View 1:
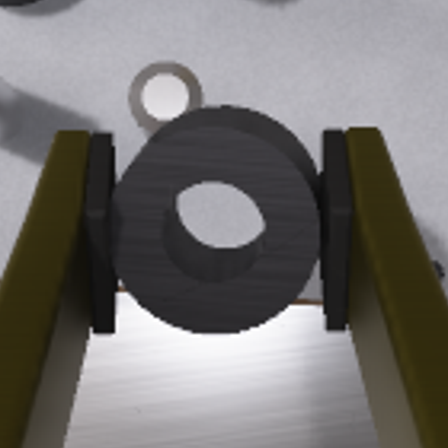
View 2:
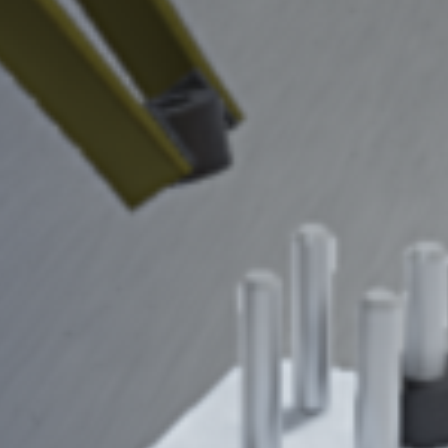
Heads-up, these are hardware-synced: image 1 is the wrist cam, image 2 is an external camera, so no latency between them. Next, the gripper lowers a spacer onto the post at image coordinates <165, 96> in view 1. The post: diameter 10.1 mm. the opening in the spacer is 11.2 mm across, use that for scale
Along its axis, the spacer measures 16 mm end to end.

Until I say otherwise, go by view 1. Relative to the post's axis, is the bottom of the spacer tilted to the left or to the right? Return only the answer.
Right

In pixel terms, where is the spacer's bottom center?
(224, 202)

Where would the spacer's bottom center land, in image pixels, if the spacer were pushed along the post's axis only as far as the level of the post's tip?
(224, 208)

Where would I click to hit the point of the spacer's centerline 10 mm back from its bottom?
(217, 220)

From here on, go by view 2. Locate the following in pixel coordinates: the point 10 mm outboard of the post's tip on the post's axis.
(259, 235)

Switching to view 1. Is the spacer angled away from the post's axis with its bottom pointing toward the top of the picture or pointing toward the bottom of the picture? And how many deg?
14° up

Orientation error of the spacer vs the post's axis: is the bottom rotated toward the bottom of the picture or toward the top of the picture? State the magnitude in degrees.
14° up

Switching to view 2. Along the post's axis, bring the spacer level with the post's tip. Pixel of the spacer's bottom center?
(186, 280)

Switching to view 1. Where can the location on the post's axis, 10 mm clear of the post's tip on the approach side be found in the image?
(162, 89)

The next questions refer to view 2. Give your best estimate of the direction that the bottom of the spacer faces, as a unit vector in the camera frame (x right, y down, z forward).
[0.25, 0.92, 0.30]

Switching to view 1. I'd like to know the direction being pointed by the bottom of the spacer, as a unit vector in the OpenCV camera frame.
[0.06, -0.23, 0.97]

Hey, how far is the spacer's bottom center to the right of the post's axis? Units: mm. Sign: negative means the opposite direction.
7.9

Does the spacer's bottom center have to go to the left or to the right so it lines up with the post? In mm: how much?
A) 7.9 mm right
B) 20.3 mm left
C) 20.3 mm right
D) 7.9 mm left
D

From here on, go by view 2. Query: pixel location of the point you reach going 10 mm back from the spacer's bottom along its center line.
(173, 131)

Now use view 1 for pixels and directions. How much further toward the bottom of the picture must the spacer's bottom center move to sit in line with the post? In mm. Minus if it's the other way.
-15.1

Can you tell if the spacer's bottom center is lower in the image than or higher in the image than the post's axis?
Lower

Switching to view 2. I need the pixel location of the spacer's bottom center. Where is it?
(183, 174)

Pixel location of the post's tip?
(260, 275)
